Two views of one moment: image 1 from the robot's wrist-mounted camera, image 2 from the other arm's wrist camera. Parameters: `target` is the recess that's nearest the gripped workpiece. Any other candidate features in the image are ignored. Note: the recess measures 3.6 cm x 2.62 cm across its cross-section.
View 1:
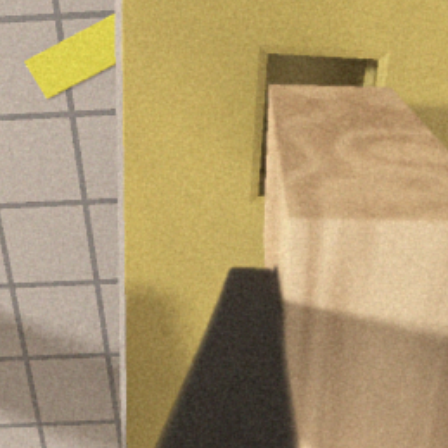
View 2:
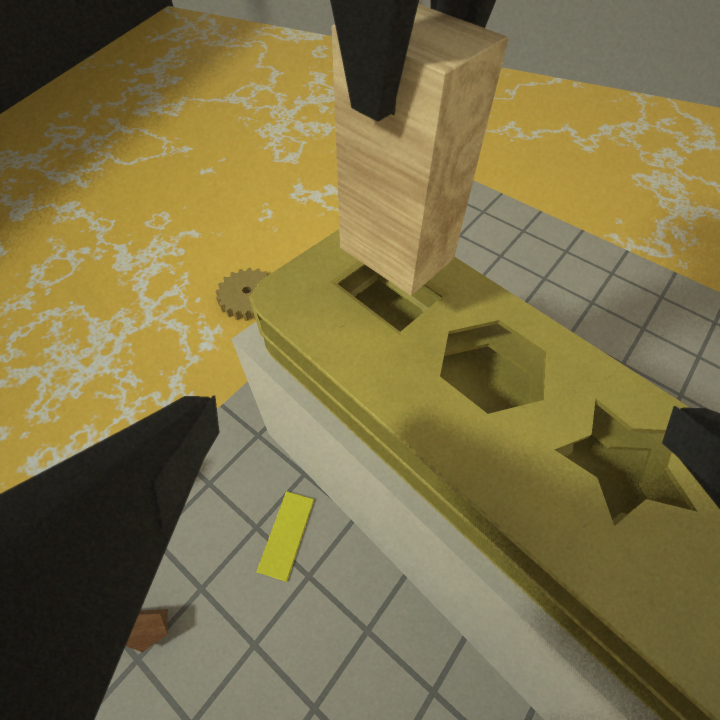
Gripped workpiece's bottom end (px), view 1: (324, 165)
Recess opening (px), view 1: (316, 131)
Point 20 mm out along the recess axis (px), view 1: (325, 156)
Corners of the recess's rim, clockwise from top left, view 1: (267, 54), (380, 60), (362, 203), (258, 197)
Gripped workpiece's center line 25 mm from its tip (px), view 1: (338, 208)
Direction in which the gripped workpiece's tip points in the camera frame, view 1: [0.01, -0.38, 0.93]
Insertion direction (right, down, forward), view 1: [0.01, -0.38, 0.93]
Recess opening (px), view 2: (389, 287)
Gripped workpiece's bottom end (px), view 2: (396, 253)
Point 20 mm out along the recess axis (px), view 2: (392, 251)
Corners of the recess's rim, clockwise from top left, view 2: (336, 281), (379, 250), (443, 294), (400, 330)
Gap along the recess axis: 20.2 mm
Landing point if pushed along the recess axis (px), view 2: (392, 290)
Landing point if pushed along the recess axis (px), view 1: (315, 139)

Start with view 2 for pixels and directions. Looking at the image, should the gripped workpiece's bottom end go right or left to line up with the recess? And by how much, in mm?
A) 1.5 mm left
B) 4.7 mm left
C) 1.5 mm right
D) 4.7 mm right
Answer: A

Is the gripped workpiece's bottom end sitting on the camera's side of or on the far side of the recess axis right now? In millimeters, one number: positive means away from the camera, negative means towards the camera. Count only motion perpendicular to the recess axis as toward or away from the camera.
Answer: -1.2

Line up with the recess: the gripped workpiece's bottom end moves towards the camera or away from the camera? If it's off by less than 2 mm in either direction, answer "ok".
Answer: ok

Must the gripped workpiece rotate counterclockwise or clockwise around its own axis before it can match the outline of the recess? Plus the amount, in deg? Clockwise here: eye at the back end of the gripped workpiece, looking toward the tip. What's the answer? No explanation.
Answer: 1.8° clockwise

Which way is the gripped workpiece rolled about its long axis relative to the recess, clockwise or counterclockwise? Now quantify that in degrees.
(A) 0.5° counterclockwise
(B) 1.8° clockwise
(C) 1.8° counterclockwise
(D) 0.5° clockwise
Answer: C

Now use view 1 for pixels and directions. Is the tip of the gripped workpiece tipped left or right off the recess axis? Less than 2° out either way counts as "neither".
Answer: neither

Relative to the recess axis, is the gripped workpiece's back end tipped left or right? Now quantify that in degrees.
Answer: 0.0°
